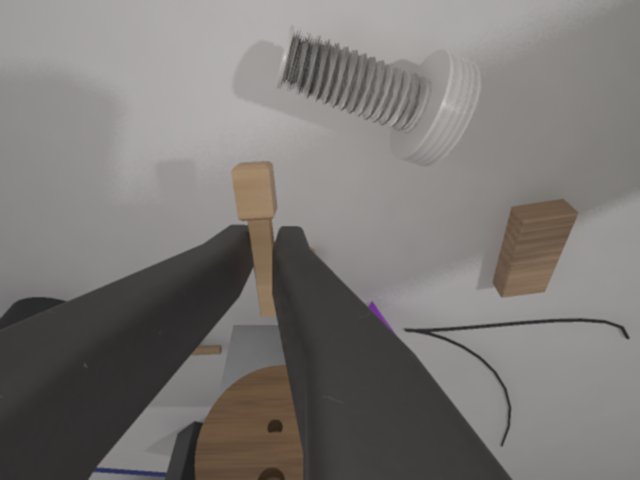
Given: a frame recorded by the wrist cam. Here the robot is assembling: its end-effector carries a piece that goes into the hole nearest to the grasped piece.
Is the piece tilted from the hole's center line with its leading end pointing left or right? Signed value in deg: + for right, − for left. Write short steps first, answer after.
Leading end at [271, 312]
30 mm back along its center line: [260, 225]
If it were straight, that would be at [266, 243]
The difference has a component of 4.7 px left
At about 3.64 px/mm, that's 4.7 / 3.64 = 1.3 mm
Its rear end leans asin(1.3 / 30) = 2° that way, so its leading end points right
Answer: 2
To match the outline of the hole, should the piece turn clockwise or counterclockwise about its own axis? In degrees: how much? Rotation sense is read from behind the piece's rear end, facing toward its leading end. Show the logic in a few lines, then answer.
Across its leading end, its midline runs from [260, 313] to [282, 312]
Matched to the hole, that would run from [260, 313] to [282, 312]
So it's rolled about 0°
Answer: 0°
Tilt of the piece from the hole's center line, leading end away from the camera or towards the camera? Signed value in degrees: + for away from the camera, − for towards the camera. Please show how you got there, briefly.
Leading end at [271, 312]
30 mm back along its center line: [260, 225]
If it were straight, that would be at [266, 243]
The difference has a component of 23.2 px away from the camera
At about 2.26 px/mm, that's 23.2 / 2.26 = 10.3 mm
Its rear end leans asin(10.3 / 30) = 20° that way, so its leading end points towards the camera
Answer: -20
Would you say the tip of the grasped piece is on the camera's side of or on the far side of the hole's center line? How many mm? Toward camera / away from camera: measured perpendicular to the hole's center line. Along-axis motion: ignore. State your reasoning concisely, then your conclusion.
Leading end at [271, 312], hole at [275, 427]
Gap along the axis ≈ 85.4 mm
Pushed straight in, it lands at [278, 418]
Its miss has a component of 8.2 px away from the camera
Scale that way ≈ 2.17 px/mm
Offset = 8.2 / 2.17 = 3.8 mm
Answer: 3.8 mm to the far side
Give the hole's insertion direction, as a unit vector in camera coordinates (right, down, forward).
[-0.06, 0.76, 0.64]
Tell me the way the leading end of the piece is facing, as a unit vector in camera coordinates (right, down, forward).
[0.05, 0.93, 0.36]
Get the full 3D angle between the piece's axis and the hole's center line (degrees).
20
